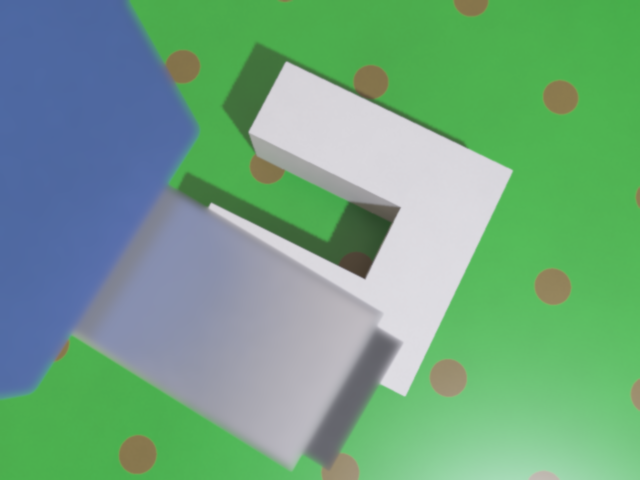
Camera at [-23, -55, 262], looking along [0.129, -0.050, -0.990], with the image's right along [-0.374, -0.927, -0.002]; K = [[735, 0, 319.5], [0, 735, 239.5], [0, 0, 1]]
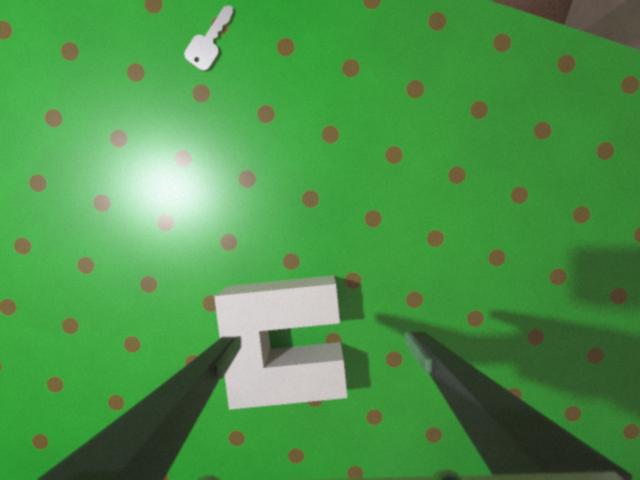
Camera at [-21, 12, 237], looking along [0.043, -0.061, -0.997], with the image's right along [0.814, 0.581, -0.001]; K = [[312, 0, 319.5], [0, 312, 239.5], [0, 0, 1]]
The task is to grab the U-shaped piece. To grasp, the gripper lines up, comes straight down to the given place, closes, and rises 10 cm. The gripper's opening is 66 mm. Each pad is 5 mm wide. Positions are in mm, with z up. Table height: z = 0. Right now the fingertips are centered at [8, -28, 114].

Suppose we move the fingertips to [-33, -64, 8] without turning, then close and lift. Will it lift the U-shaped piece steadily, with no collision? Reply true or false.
false
